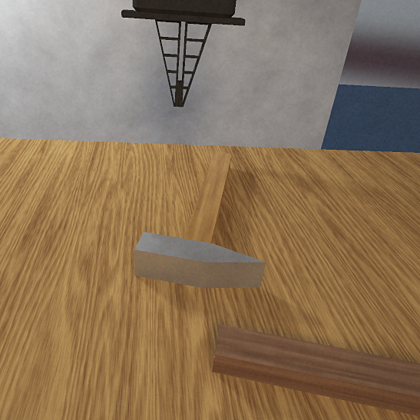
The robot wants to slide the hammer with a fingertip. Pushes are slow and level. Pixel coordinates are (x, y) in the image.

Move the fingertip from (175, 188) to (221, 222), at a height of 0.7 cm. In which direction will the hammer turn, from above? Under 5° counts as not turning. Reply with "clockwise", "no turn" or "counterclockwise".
clockwise
